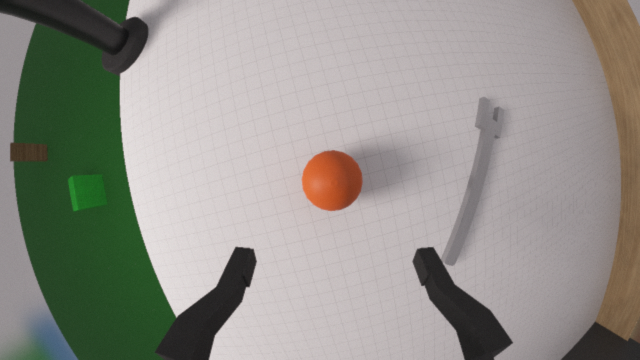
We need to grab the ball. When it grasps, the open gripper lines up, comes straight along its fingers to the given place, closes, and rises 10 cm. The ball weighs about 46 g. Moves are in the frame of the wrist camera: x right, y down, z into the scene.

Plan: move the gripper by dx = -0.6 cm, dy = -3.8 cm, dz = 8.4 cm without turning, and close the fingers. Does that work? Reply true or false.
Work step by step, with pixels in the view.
Open fingertips: (273, 185) and (373, 186)
Their height above the table: 1.9 cm
Way in: clear.
The fingers overlap it by 3.1 cm from their tips.
Width at the pads: 5.1 cm
Once gripped, the pads press on it about 10° from head-on.
Weight: about 46 g
Center of mass: (332, 180)
The pads can hold that.
Answer: true
